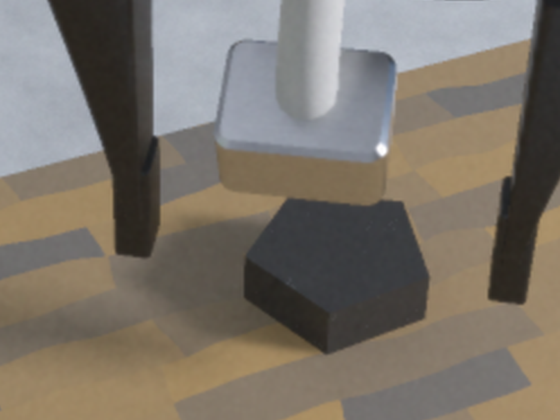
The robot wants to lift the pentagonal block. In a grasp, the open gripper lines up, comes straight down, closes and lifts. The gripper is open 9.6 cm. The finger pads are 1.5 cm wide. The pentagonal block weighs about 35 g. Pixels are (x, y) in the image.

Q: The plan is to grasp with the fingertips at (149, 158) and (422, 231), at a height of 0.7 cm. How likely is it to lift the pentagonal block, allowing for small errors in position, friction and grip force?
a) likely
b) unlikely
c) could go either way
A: b
